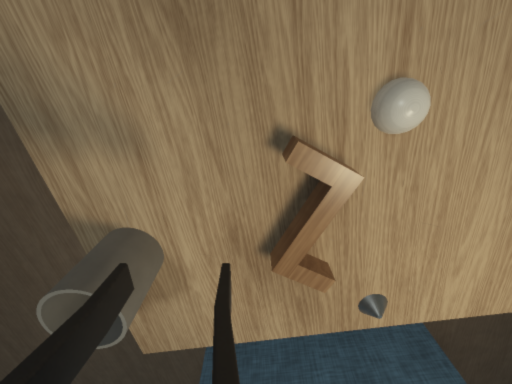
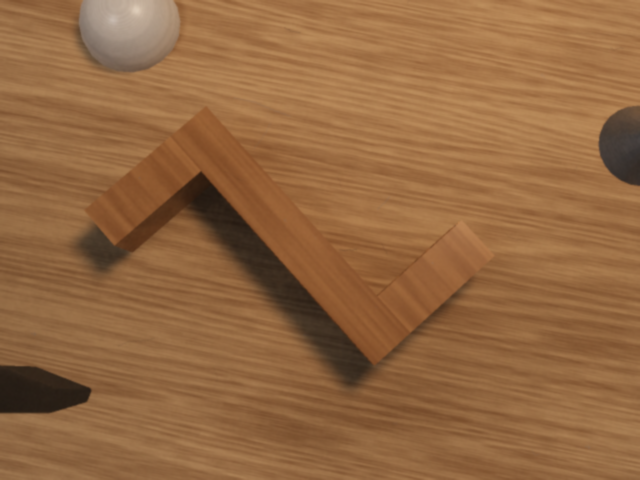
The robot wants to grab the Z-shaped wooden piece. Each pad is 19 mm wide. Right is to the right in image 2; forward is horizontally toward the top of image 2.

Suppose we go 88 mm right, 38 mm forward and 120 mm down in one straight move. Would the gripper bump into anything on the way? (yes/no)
yes
